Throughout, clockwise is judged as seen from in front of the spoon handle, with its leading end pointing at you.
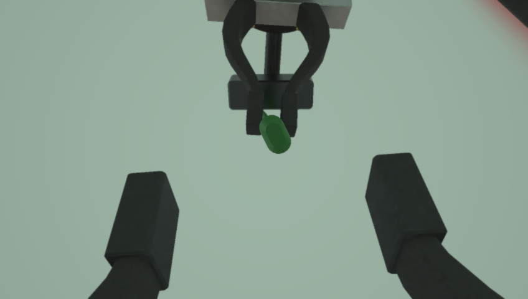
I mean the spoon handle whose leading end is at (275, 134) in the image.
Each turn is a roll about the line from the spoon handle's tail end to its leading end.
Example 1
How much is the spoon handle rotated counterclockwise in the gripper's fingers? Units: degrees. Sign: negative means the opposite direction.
29.7
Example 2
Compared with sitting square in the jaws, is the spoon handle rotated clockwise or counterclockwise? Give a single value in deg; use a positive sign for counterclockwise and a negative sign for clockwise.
29.7
